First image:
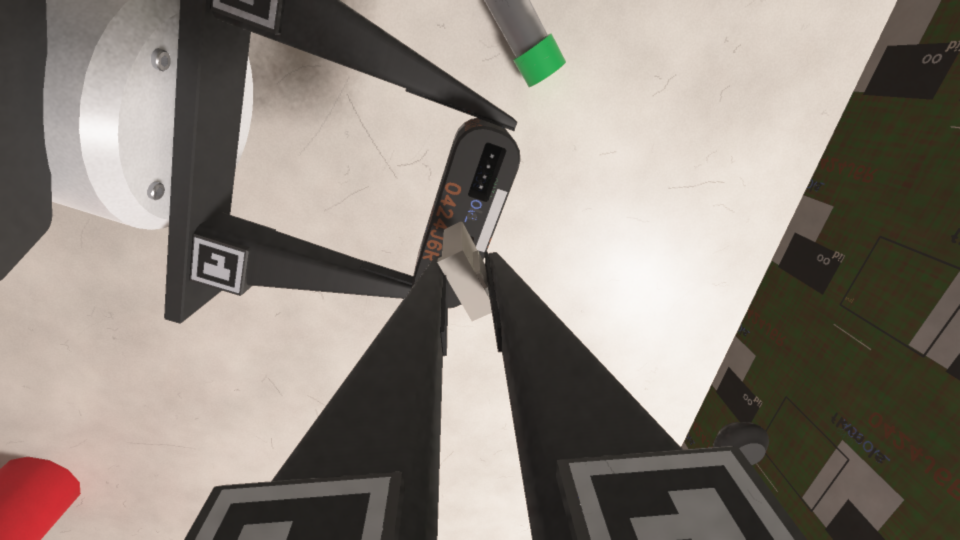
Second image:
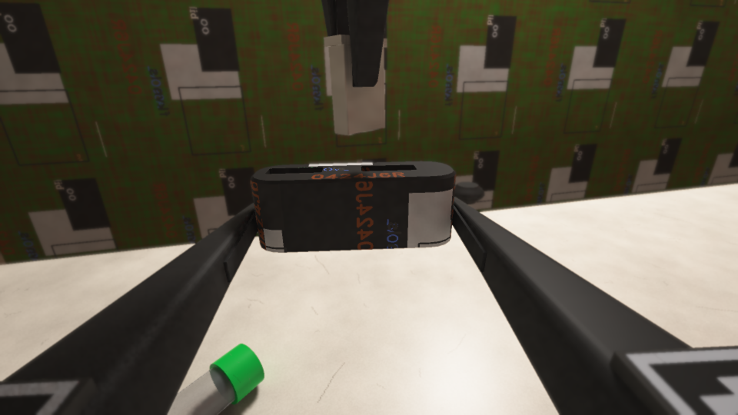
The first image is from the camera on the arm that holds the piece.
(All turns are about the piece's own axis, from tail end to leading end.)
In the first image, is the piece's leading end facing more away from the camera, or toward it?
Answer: Away
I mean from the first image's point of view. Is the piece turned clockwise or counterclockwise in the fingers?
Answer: Counterclockwise
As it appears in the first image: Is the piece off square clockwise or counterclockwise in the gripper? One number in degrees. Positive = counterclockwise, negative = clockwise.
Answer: 23
